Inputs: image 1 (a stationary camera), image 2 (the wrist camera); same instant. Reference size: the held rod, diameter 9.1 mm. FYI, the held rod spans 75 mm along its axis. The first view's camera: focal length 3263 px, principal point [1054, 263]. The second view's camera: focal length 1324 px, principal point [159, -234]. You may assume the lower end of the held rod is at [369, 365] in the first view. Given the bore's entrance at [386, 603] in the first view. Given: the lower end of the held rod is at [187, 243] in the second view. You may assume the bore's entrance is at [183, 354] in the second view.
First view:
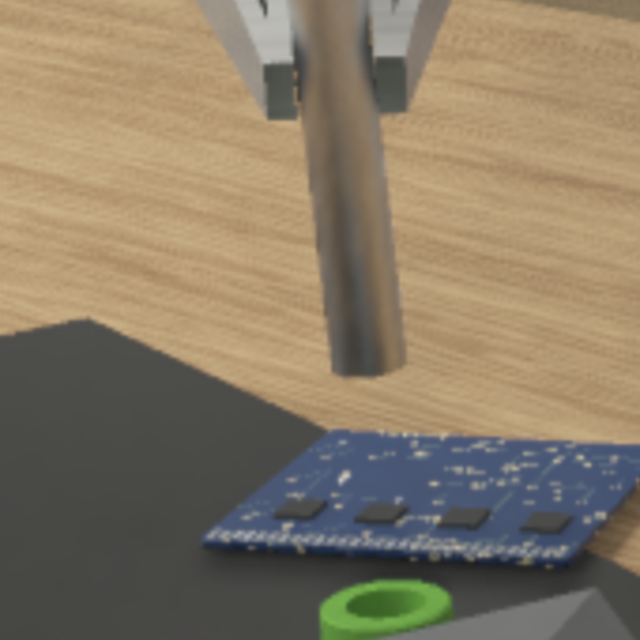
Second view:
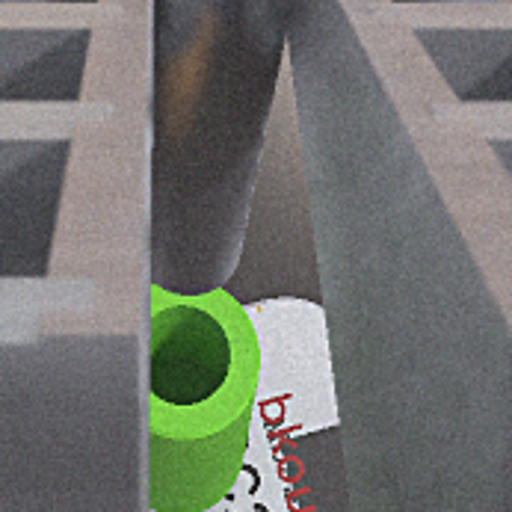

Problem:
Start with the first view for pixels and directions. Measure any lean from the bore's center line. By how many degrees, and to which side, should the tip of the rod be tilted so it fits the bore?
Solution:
3° to the left
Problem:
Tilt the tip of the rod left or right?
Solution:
Left
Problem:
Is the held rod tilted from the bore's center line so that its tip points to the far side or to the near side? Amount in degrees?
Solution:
3° to the far side
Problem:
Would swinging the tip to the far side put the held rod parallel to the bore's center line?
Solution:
no
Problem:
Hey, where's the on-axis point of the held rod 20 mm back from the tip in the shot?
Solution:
[351, 208]
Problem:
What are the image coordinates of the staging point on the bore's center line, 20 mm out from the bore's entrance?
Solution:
[375, 449]
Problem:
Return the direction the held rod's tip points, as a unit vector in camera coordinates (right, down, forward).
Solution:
[0.04, 0.94, 0.33]
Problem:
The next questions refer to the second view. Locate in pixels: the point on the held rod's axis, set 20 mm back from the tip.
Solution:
[204, 127]
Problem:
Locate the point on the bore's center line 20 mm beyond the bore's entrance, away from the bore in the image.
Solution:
[185, 284]
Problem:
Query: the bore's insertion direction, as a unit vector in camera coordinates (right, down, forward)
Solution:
[0.00, 0.65, 0.76]
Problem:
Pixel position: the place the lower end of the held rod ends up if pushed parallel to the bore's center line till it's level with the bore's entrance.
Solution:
[183, 356]
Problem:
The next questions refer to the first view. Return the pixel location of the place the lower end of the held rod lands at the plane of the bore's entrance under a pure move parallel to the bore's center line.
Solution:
[386, 602]
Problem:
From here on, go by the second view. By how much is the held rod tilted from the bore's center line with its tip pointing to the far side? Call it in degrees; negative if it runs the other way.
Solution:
-3
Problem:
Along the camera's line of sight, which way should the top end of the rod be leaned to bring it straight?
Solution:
Toward the camera
